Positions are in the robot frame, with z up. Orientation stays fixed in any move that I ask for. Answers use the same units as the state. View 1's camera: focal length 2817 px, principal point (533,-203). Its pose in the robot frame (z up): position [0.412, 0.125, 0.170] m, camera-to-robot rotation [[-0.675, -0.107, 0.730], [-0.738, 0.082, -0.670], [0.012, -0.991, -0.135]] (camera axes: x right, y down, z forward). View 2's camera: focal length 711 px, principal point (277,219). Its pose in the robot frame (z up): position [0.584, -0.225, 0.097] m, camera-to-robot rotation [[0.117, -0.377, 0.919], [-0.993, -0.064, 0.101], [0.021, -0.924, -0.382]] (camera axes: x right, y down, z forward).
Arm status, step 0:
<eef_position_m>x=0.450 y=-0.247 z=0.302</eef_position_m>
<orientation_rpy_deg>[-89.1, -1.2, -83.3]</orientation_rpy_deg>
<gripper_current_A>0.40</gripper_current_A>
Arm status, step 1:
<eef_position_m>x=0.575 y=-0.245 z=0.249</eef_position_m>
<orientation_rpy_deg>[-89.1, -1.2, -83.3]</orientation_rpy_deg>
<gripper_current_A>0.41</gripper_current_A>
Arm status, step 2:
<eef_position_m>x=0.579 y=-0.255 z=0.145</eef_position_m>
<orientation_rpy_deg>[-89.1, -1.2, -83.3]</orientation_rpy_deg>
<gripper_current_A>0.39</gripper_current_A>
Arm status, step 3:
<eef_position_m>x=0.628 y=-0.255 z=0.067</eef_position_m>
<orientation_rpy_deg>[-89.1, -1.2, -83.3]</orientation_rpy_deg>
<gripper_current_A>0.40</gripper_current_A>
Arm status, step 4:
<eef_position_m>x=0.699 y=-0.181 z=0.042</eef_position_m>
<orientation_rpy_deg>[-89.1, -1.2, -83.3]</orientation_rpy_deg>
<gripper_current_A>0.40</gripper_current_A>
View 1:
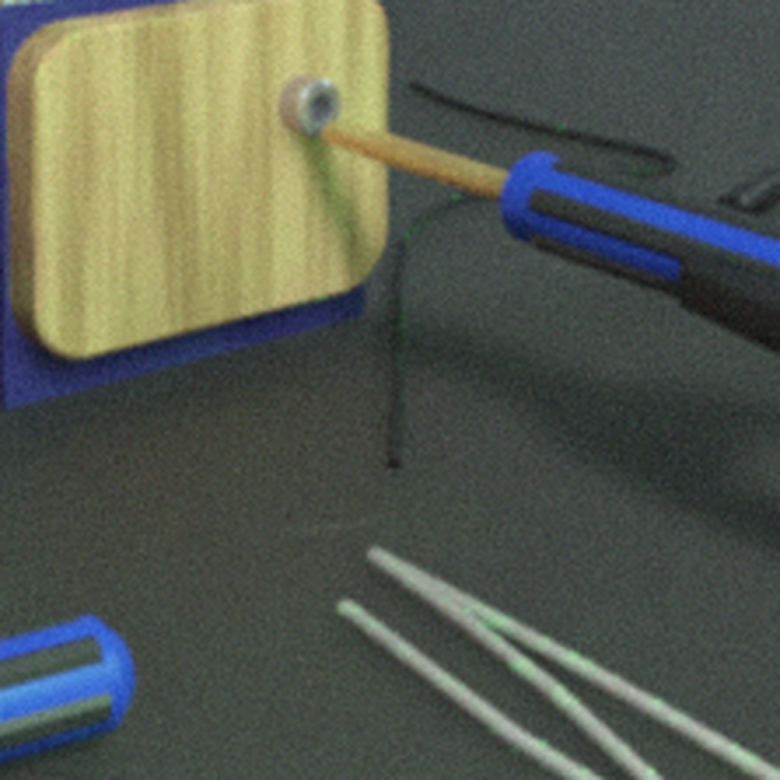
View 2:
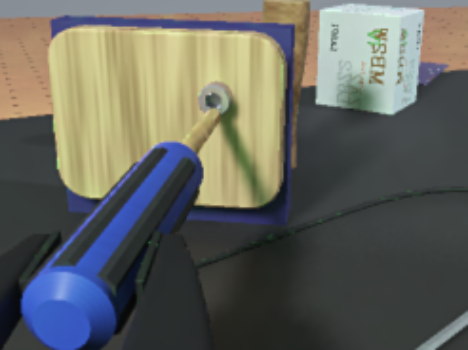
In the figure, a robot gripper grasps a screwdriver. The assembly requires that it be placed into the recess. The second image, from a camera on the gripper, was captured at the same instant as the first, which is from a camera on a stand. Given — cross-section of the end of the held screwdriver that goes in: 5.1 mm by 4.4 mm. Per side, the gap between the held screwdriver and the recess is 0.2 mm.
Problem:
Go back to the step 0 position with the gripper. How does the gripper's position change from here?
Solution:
x=-0.249 y=-0.066 z=0.260
